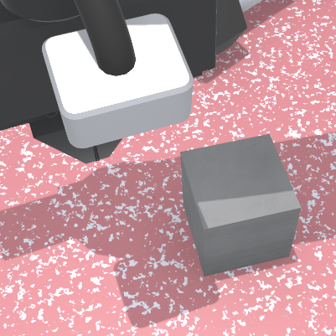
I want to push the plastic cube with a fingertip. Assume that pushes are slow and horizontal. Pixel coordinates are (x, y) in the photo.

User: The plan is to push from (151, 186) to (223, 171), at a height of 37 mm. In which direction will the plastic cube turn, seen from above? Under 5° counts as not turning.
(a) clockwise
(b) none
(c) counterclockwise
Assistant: a
